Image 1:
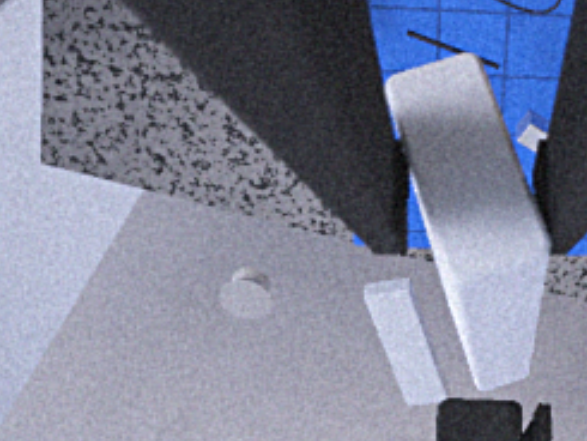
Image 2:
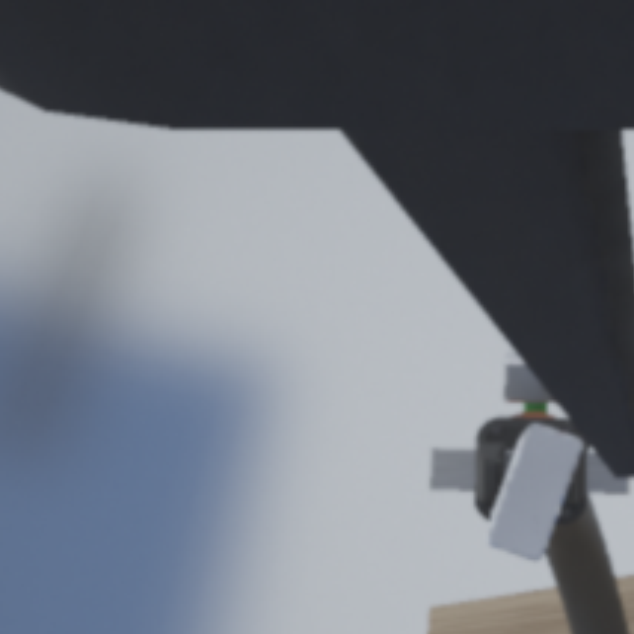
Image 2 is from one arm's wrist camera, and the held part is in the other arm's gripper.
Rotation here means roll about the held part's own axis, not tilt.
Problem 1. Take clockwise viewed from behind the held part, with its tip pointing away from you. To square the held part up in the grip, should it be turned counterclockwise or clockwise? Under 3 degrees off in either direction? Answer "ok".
Clockwise
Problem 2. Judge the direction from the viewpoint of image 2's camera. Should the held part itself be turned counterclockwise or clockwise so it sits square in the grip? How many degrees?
Counterclockwise, 18.3 degrees
